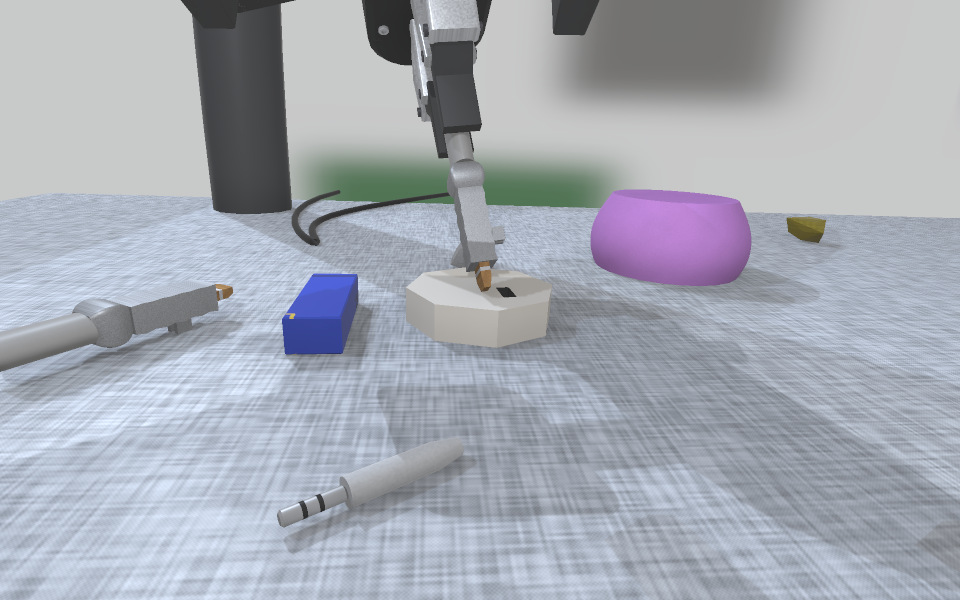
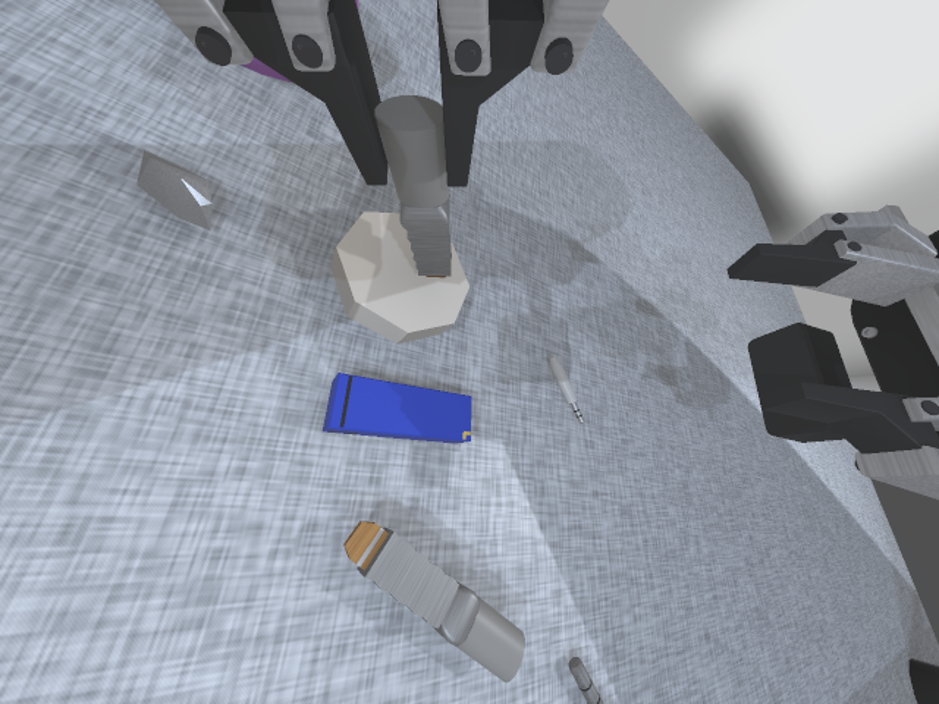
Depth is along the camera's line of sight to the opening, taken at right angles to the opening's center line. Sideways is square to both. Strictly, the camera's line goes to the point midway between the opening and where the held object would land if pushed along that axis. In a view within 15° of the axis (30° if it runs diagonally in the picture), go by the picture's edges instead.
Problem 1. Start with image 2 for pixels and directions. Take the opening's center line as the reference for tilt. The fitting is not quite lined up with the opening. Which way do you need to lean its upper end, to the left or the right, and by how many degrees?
To the right, 22°
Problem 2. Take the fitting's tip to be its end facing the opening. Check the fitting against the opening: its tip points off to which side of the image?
Right
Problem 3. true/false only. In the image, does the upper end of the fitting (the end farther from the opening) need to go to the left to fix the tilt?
false
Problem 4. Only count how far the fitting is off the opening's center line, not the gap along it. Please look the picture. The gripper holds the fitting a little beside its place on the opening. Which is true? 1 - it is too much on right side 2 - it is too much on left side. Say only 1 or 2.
1
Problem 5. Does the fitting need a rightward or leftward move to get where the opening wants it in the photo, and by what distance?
Leftward, 7 mm
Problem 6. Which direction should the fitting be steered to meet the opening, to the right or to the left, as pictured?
It should be steered to the left.
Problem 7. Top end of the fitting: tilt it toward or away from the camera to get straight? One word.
away
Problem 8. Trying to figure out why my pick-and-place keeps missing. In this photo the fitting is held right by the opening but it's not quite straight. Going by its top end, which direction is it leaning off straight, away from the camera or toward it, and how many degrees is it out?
Toward the camera, 23°
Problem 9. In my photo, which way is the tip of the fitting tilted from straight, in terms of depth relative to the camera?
Away from the camera
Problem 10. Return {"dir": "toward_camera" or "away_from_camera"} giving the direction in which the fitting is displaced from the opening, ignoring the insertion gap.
{"dir": "toward_camera"}
